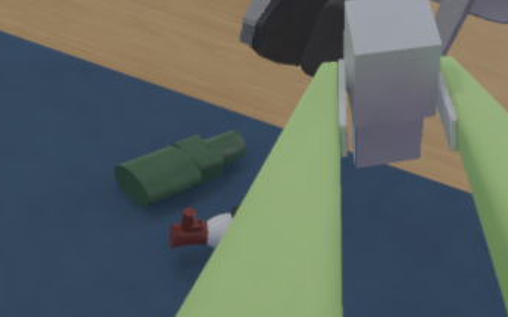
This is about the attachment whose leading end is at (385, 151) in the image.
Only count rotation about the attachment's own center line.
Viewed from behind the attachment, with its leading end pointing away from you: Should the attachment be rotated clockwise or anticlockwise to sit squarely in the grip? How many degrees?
6° clockwise
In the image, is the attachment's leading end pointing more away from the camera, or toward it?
Away
